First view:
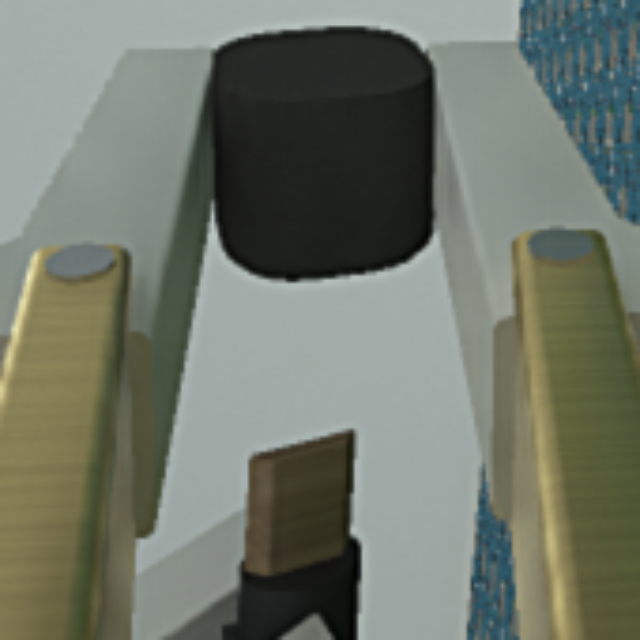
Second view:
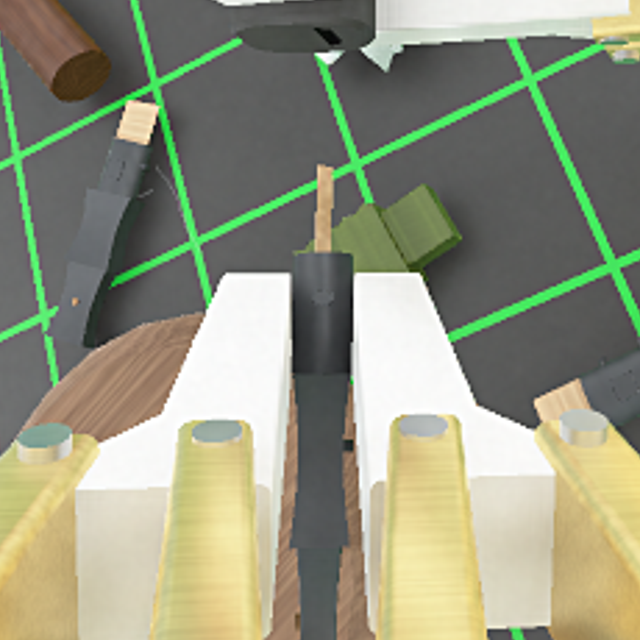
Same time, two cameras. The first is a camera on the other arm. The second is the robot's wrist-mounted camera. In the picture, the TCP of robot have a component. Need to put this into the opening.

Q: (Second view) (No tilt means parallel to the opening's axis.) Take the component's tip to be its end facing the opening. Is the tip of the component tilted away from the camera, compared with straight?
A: Yes

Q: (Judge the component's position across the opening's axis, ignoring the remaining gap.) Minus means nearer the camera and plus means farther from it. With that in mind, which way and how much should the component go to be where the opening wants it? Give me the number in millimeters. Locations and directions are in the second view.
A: +1.4 mm
